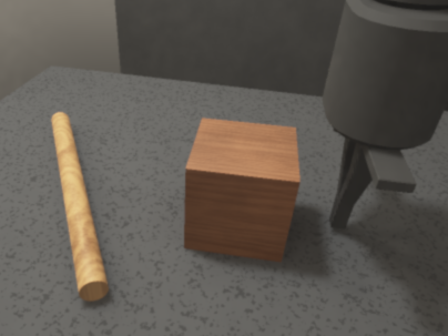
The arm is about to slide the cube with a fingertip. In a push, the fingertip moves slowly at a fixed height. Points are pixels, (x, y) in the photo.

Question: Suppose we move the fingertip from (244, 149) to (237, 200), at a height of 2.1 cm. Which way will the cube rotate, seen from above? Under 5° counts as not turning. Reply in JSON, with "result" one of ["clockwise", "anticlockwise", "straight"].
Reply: {"result": "straight"}
